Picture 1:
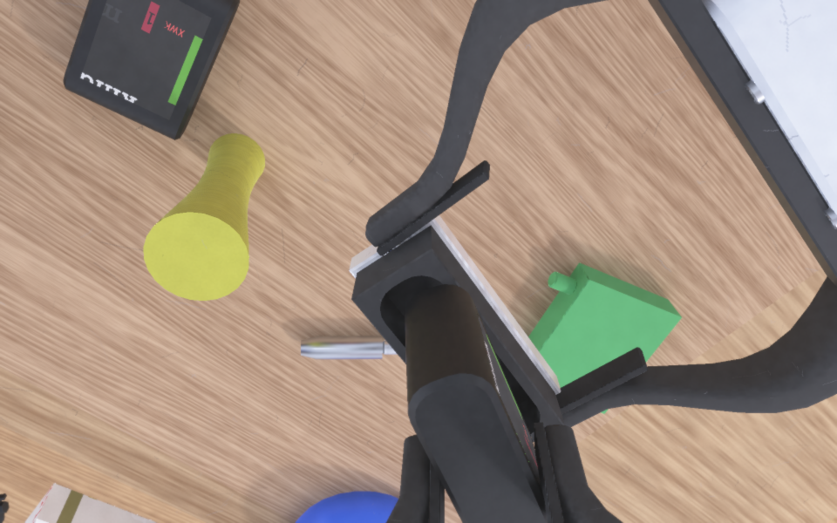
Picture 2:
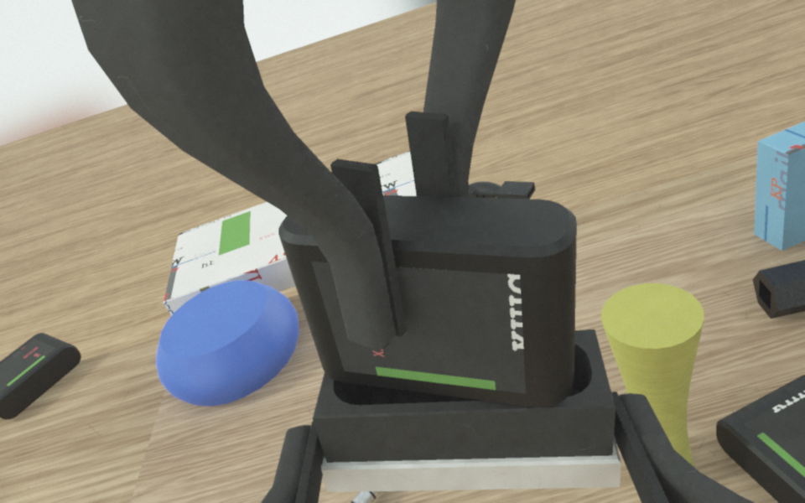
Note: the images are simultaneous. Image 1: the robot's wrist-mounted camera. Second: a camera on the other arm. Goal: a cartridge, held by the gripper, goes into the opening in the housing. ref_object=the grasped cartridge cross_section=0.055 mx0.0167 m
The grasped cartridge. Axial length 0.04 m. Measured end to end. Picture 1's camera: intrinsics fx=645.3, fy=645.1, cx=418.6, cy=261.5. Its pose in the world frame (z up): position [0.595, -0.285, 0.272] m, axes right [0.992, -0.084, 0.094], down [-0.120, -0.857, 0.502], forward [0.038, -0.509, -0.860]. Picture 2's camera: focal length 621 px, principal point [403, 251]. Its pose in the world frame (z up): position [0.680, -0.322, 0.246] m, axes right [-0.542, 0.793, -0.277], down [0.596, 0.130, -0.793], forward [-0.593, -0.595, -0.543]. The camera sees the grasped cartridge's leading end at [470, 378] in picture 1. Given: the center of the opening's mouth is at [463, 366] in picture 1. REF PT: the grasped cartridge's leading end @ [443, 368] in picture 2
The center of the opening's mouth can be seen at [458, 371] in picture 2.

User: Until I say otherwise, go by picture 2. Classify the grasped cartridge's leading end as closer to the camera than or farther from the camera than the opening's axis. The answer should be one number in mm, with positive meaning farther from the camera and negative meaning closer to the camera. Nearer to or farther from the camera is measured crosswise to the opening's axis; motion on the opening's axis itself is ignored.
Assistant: 0.6
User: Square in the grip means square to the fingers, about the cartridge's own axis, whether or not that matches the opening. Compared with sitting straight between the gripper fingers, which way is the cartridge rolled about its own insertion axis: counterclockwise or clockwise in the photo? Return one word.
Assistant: counterclockwise
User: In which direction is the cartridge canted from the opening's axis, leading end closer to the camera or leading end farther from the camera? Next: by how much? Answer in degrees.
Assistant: 3° farther
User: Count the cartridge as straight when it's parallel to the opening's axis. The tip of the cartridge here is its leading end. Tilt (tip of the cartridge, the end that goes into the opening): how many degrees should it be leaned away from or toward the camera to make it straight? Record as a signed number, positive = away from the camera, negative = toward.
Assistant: -3°
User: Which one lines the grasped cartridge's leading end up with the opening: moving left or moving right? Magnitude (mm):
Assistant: 3.3 mm right
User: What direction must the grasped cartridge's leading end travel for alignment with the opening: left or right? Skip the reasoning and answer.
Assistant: right
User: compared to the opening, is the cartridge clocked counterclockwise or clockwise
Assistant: clockwise
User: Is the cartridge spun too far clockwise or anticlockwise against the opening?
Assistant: clockwise
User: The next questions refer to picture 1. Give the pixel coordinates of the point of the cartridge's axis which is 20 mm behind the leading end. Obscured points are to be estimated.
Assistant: [480, 429]
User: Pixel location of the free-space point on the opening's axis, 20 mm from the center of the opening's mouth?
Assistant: [468, 417]
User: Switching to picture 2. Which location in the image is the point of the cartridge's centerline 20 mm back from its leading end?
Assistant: [431, 299]
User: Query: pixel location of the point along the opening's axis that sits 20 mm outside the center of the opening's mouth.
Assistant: [449, 299]
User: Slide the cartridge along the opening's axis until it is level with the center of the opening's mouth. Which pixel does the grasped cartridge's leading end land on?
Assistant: [443, 371]
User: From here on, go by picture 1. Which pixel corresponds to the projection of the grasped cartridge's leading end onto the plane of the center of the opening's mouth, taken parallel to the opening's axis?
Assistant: [470, 376]
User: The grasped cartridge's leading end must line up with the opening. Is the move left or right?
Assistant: left
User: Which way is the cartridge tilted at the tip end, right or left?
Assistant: Left
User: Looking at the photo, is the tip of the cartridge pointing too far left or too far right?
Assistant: It's pointing too far left.
